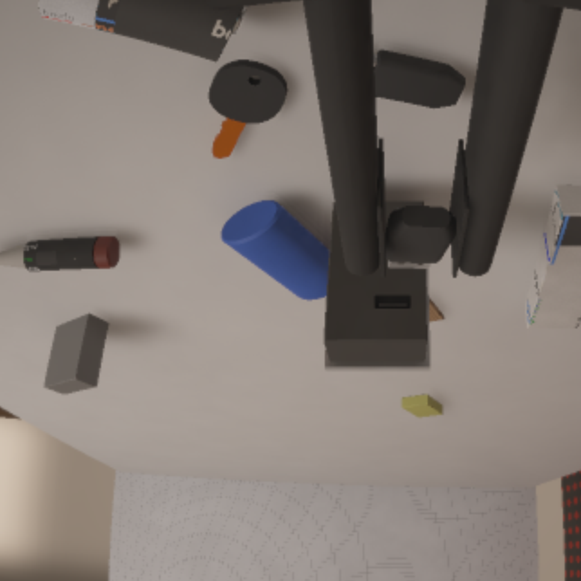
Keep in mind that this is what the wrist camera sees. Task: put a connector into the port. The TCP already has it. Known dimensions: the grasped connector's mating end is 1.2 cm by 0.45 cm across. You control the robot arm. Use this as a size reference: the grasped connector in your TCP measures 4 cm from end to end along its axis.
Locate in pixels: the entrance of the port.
[392, 301]
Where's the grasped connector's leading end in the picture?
[408, 261]
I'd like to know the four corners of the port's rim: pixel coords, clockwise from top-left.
[374, 295], [411, 295], [411, 308], [373, 308]
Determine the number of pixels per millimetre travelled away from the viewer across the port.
2.6
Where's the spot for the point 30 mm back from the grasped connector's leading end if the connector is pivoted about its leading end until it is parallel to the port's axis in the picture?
[410, 197]
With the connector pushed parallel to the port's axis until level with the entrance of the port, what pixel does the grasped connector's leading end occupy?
[407, 300]
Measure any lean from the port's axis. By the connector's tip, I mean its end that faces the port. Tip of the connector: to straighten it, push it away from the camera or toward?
Toward
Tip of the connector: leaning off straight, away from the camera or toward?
Away
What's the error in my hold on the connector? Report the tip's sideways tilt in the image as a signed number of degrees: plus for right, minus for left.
-5°
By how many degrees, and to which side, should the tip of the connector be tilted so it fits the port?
5° to the right
